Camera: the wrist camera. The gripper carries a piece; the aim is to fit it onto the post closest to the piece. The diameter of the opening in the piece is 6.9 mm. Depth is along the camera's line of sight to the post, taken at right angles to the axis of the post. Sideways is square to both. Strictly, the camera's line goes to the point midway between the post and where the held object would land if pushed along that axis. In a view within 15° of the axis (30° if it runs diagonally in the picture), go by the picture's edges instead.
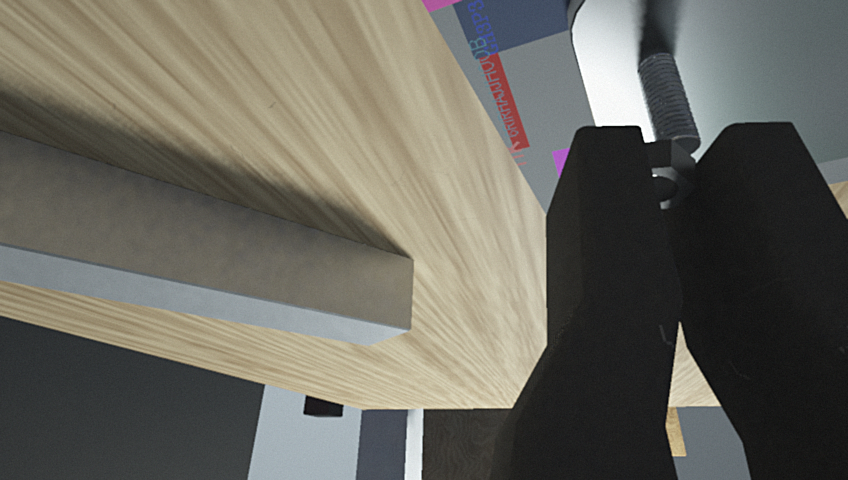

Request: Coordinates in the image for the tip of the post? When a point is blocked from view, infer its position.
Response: (679, 149)
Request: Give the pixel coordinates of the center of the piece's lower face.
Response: (651, 161)
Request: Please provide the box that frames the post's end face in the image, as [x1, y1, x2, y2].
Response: [658, 136, 701, 160]
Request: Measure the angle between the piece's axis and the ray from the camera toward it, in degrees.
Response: 51 degrees
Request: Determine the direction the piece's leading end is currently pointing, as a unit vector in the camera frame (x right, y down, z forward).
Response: [0.25, -0.86, 0.44]
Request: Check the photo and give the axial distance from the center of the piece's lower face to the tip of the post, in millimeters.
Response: 2.5 mm
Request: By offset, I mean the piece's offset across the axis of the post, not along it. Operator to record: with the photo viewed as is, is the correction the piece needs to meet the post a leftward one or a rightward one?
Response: Rightward
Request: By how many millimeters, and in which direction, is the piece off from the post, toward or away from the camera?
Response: 2.6 mm toward the camera
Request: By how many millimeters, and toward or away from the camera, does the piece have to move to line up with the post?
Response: 2.6 mm away from the camera.
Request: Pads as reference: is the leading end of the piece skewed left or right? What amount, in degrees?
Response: Unclear from this view: somewhere between 6 degrees left and 33 degrees right. A closer look or another angle would help.
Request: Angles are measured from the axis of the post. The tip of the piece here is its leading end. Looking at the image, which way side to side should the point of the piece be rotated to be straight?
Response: Left
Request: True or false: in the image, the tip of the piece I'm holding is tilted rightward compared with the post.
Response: True
